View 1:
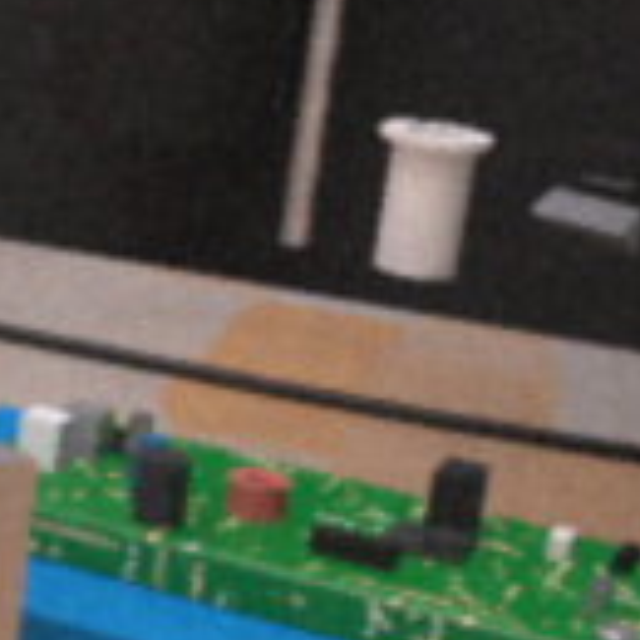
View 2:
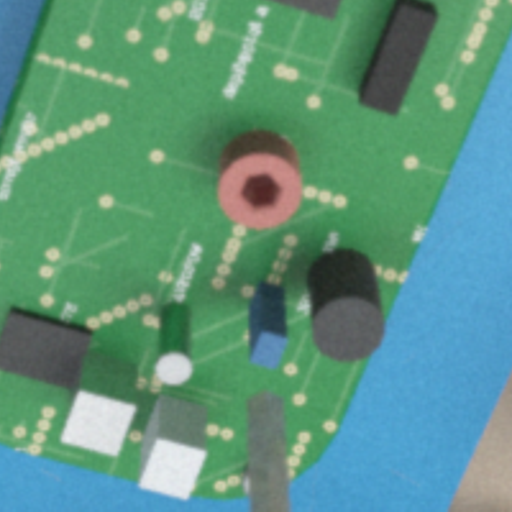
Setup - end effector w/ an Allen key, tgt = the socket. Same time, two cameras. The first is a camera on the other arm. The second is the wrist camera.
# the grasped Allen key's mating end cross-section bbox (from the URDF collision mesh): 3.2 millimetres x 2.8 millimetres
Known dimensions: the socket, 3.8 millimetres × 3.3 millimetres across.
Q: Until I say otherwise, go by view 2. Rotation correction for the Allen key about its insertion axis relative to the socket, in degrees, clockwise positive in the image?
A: +21.0

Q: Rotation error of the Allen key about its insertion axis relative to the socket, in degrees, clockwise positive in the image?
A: -21.0

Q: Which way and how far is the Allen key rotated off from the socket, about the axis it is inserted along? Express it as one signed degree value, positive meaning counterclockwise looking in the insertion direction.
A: +21.0°
